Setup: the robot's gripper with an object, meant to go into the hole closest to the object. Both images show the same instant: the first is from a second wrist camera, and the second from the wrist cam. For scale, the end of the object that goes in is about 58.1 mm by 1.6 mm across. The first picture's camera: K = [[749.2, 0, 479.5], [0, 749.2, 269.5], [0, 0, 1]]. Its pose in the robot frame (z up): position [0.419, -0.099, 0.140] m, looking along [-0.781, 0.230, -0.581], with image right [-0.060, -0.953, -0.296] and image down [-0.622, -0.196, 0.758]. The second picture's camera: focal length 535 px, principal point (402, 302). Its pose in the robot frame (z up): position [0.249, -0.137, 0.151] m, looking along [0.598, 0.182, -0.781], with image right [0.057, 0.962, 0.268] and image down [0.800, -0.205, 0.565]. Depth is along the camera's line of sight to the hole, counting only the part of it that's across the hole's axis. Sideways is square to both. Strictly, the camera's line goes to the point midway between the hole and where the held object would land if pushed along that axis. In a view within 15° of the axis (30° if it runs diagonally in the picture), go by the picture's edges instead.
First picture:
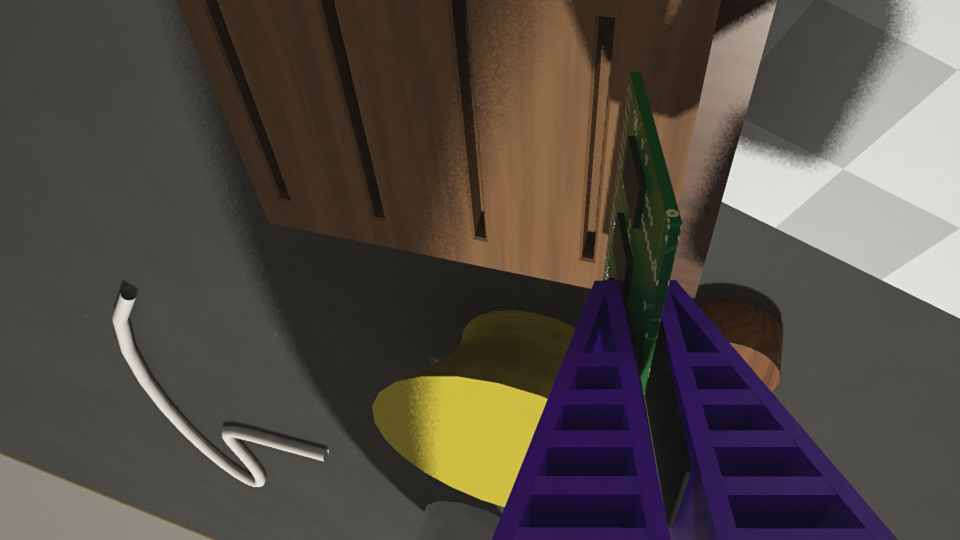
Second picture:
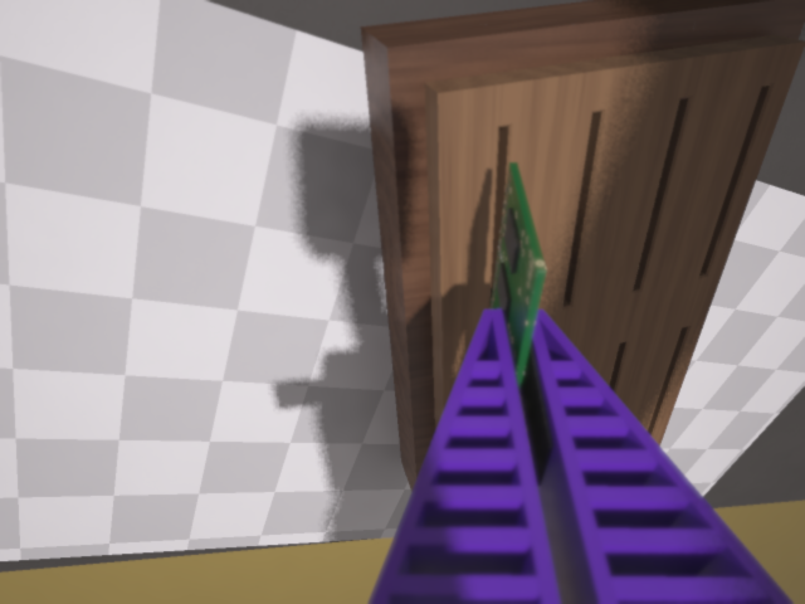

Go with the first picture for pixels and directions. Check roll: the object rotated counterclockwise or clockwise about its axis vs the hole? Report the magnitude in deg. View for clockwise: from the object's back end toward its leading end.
Clockwise, 1 degree

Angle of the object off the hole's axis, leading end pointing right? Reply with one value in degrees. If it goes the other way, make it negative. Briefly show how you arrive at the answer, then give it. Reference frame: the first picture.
Leading end at (614, 222)
30 mm back along its center line: (638, 358)
If it were straight, that would be at (575, 367)
The difference has a component of 55.9 px right
At about 6.92 px/mm, that's 55.9 / 6.92 = 8.1 mm
Its back end leans asin(8.1 / 30) = 16° that way, so its leading end points left
So: -16

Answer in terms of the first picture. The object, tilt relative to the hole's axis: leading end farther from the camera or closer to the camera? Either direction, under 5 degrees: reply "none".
Farther
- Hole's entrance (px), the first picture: (595, 159)
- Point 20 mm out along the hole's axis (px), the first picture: (570, 238)
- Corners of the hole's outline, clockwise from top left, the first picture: (598, 18), (614, 20), (592, 261), (581, 258)
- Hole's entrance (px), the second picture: (498, 237)
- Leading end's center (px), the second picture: (498, 269)
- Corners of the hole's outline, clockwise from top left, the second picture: (499, 128), (510, 126), (497, 323), (489, 324)
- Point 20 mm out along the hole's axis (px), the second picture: (533, 277)
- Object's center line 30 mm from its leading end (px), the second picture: (515, 366)
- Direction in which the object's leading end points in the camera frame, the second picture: [0.01, -0.70, 0.72]
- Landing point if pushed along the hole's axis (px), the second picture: (476, 241)
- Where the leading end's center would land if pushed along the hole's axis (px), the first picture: (629, 166)

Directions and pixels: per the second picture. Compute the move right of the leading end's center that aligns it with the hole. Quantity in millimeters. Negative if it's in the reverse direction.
+5.0
